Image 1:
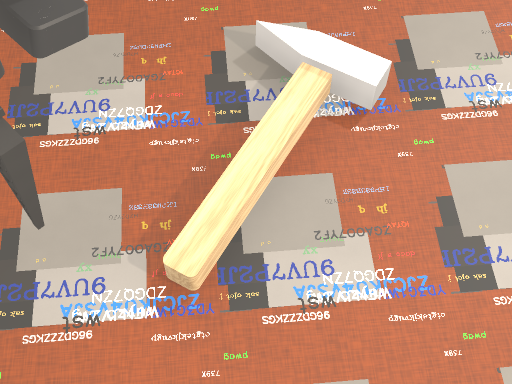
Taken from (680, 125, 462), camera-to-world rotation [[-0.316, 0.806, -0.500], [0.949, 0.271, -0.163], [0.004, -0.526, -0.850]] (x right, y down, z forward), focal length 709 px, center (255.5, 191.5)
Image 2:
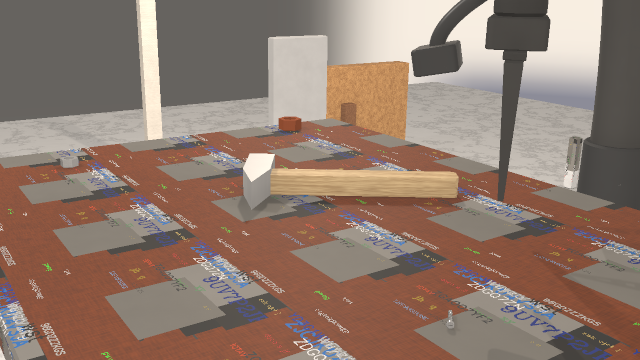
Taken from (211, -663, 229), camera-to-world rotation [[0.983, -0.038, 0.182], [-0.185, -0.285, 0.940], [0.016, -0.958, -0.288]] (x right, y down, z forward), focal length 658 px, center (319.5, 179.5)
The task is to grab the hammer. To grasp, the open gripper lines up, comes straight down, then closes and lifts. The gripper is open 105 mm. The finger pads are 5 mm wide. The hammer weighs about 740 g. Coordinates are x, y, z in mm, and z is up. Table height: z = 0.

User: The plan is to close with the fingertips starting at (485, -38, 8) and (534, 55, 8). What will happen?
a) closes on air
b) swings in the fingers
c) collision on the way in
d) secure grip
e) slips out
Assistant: a
